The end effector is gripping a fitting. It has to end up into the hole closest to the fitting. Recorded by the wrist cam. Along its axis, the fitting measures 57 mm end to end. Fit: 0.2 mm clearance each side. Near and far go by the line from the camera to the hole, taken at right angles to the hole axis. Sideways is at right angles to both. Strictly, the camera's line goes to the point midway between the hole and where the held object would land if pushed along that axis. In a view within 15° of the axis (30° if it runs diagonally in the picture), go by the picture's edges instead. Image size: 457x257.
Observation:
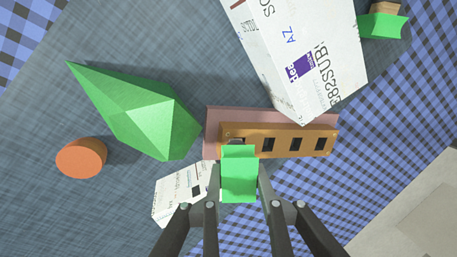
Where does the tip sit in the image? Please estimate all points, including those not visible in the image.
(235, 145)
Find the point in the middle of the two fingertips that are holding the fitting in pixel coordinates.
(237, 169)
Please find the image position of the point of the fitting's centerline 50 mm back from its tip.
(238, 175)
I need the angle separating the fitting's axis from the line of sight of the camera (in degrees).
28°
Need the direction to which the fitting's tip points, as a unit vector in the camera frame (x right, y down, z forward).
[-0.02, -0.39, 0.92]
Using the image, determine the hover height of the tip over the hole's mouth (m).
0.0035 m
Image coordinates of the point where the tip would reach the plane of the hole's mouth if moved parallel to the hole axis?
(234, 144)
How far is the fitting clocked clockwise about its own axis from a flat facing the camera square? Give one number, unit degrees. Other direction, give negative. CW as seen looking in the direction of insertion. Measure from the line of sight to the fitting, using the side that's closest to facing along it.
6
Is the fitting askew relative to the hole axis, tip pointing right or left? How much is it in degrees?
right, 11°
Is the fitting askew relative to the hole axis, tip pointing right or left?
right
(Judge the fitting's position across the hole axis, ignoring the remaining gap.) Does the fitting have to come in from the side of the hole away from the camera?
No
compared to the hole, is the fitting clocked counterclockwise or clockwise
counterclockwise
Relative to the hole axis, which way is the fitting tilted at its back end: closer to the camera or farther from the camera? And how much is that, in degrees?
closer, 8°
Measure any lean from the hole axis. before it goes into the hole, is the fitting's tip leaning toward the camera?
no
